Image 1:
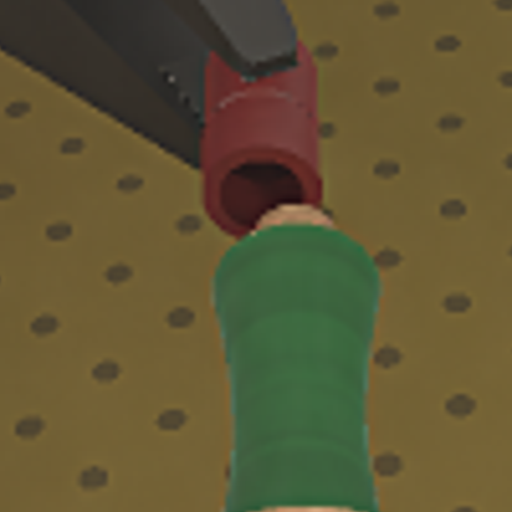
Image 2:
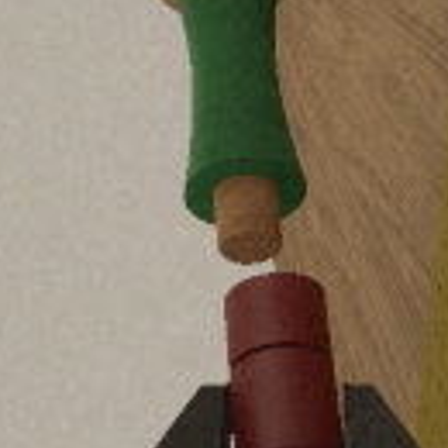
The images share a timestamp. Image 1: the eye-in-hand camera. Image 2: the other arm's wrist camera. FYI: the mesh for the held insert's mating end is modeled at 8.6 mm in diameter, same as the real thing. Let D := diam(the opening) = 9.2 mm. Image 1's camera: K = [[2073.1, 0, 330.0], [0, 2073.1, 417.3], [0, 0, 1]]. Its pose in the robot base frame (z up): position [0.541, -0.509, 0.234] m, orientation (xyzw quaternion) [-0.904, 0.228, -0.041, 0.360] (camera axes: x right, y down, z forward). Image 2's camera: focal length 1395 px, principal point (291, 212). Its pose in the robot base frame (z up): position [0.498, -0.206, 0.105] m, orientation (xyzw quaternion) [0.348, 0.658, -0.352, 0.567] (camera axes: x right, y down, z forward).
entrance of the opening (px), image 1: (261, 195)
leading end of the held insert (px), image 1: (295, 236)
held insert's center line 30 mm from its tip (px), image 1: (299, 436)
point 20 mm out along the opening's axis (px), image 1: (262, 315)
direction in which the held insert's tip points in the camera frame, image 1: [-0.03, -0.68, 0.74]
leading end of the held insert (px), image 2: (250, 247)
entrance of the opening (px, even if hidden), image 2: (274, 299)
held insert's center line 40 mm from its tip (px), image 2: (229, 22)
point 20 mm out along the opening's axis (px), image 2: (261, 171)
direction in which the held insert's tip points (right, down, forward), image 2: [0.09, 0.82, -0.56]
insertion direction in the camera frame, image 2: [0.09, 0.82, -0.56]
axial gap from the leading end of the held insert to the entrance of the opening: 10 mm
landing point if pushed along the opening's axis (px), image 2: (256, 314)
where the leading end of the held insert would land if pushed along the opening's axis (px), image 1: (293, 178)
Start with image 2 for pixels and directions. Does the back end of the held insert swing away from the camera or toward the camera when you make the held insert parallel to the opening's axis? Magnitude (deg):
0.0 degrees
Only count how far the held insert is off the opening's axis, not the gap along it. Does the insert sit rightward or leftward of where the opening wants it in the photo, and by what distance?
Leftward, 2 mm
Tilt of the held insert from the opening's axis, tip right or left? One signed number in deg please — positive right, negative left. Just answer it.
0.0
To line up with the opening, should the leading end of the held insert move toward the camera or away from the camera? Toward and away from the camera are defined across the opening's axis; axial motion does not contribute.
toward
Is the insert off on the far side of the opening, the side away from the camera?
Yes
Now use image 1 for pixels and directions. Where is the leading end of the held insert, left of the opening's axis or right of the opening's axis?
right
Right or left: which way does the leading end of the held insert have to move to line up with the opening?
left
